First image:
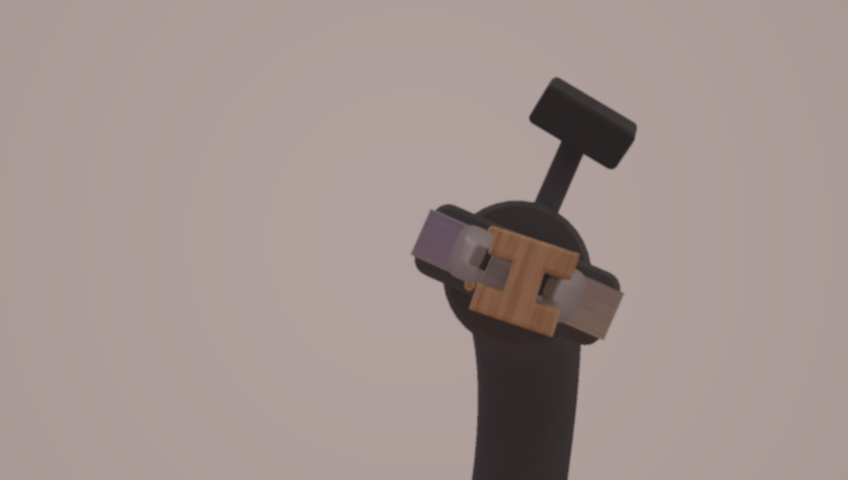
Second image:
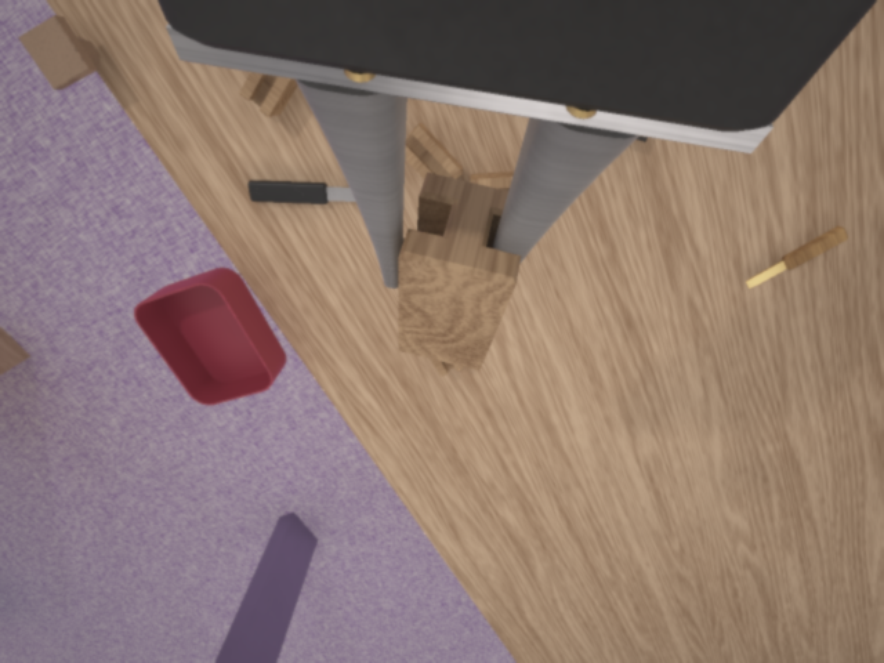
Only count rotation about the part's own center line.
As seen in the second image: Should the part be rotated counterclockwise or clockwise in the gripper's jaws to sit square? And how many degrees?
Counterclockwise, 5°
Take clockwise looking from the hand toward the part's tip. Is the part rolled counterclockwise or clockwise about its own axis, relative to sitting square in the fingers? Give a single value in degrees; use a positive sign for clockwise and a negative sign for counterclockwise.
5
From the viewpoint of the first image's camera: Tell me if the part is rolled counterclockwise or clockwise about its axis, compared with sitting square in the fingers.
Counterclockwise
